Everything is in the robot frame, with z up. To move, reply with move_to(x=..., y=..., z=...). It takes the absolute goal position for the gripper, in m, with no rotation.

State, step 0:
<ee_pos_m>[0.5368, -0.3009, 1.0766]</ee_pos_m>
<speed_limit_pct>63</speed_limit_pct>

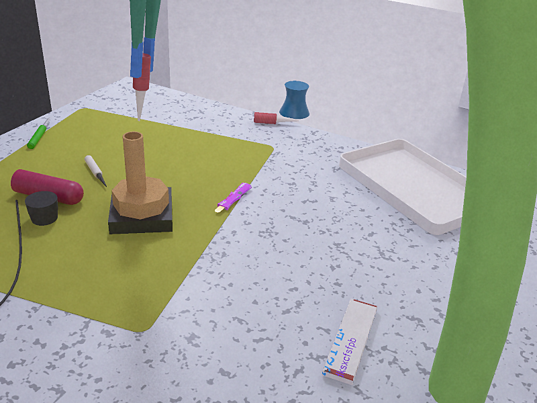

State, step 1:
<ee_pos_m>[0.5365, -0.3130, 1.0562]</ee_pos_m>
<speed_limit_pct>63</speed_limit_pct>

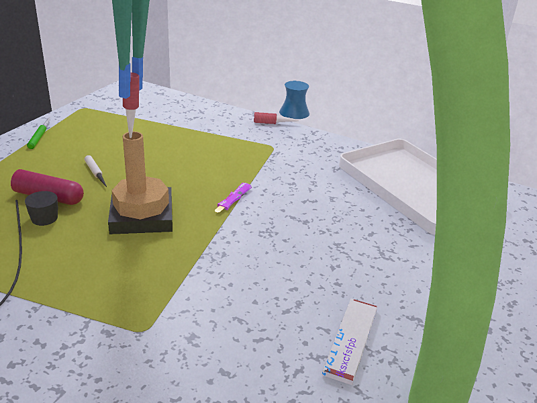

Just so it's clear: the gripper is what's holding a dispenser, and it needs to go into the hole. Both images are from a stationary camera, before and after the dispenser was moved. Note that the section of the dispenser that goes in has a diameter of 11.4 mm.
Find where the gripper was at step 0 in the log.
[0.5368, -0.3009, 1.0766]
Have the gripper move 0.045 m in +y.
move_to(x=0.5365, y=-0.2680, z=1.0562)
